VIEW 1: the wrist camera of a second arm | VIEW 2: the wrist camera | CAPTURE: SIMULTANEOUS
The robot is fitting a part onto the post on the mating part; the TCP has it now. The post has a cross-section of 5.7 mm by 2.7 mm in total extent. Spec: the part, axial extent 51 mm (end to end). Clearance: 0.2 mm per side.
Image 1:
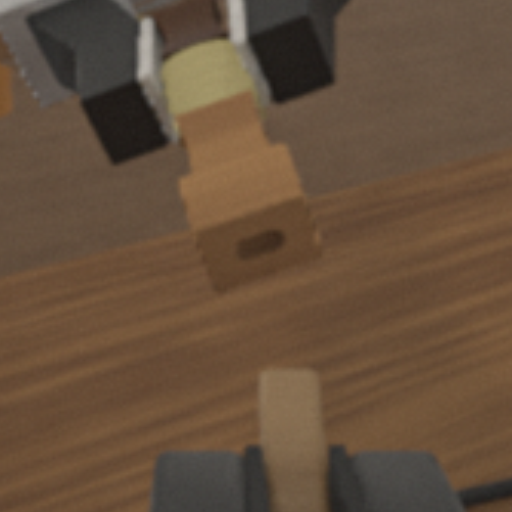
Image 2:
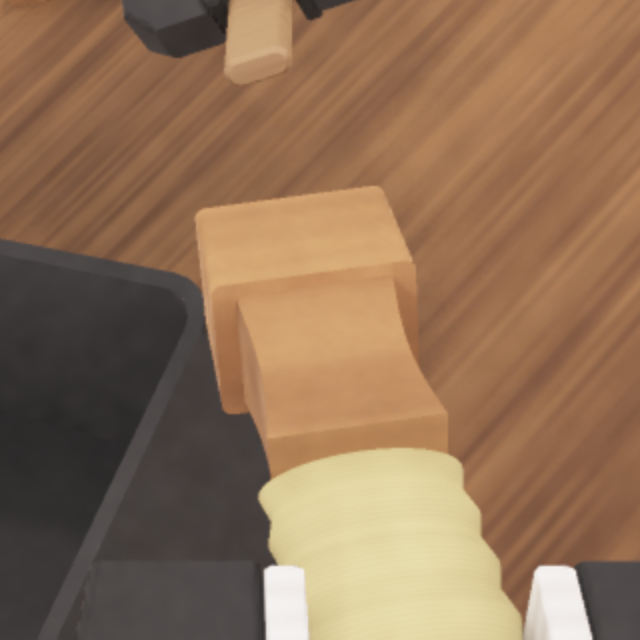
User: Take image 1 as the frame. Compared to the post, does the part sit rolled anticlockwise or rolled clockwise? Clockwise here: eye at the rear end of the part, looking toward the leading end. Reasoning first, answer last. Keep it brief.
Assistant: Across its leading end, its midline runs from (203, 264) to (315, 225)
Matched to the post, that would run from (201, 251) to (316, 238)
So it's rolled about 17° clockwise
So: clockwise
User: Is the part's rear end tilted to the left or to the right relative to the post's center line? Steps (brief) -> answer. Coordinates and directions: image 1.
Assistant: Leading end at (259, 245)
50 mm back along its center line: (186, 19)
If it were straight, that would be at (248, 15)
The difference has a component of 61.5 px to the left
At about 7.24 px/mm, that's 61.5 / 7.24 = 8.5 mm
Its rear end leans asin(8.5 / 50) = 10° that way, so its leading end points to the right
So: left
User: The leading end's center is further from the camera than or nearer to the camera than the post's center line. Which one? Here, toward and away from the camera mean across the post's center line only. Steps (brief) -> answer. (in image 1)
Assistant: Image 1: leading end at (259, 245), post at (288, 376)
Image 2: leading end at (293, 256), post at (257, 68)
Let g be the gap along the axis, d the offset away from image 1's camera, and s the offset to the right in image 1
s ≈ -2.1 mm
In image 1 it looks 14.3 mm out along the axis: 0.71 g - 0.7 d - 0.01 s = 14.3
In image 2 it looks 12.7 mm out along the axis: 0.49 g + 0.83 d + 0.28 s = 12.7
Solving: g = 22.7 mm, d = 2.6 mm
So: further
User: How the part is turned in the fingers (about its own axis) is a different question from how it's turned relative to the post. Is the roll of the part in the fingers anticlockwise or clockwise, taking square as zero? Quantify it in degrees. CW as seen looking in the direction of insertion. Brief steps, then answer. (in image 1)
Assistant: Across its leading end, its midline runs from (203, 264) to (315, 225)
Square in the fingers, that would run from (205, 268) to (313, 221)
So it's rolled about 5° anticlockwise
So: 5 degrees anticlockwise
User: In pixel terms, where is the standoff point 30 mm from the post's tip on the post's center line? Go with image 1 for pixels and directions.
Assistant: (275, 184)
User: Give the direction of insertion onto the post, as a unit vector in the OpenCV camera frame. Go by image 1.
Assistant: [0.00, 0.61, -0.79]
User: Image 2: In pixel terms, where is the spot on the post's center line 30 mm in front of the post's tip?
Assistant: (249, 300)
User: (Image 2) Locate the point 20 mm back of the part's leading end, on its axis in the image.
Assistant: (350, 449)
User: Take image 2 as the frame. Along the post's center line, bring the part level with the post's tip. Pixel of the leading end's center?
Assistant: (292, 89)
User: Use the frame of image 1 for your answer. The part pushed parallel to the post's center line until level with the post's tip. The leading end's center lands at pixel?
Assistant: (266, 397)
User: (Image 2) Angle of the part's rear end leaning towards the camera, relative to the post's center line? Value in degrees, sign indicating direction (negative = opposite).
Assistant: 3
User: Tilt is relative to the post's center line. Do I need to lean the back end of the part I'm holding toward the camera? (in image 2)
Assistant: No.
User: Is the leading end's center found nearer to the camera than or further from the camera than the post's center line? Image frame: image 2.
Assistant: further
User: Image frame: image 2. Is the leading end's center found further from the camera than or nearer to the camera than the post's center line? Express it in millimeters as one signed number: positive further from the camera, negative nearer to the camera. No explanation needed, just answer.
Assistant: 1.9
